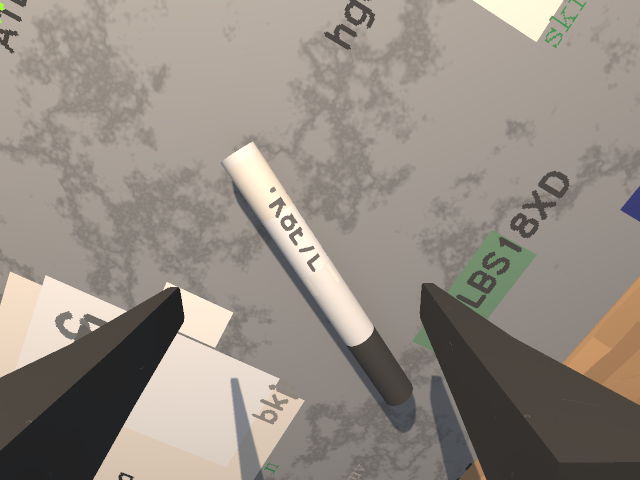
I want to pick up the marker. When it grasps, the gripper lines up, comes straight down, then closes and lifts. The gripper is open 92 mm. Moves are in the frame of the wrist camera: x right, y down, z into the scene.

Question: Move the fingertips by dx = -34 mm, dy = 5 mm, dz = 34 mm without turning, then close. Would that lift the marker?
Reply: No.

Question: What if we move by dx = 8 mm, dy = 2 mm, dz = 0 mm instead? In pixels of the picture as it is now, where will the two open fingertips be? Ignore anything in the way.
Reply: [202, 307] and [440, 303]
